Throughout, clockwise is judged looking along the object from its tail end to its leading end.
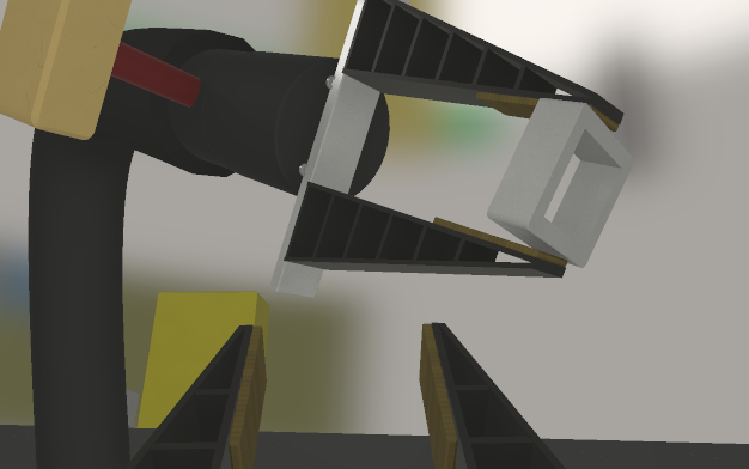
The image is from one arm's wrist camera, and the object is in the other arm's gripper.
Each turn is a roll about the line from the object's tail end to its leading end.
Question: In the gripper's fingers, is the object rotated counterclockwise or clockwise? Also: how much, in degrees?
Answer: counterclockwise, 9°
